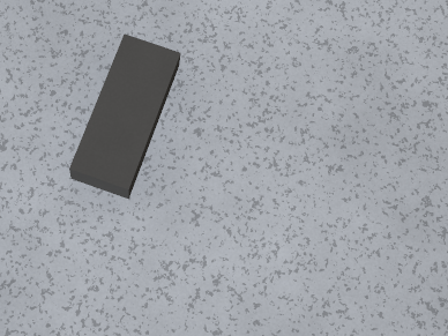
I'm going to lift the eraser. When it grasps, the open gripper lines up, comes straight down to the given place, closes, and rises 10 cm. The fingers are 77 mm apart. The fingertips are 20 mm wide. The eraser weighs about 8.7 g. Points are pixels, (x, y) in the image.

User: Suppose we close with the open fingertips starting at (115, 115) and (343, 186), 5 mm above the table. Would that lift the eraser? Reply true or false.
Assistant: false
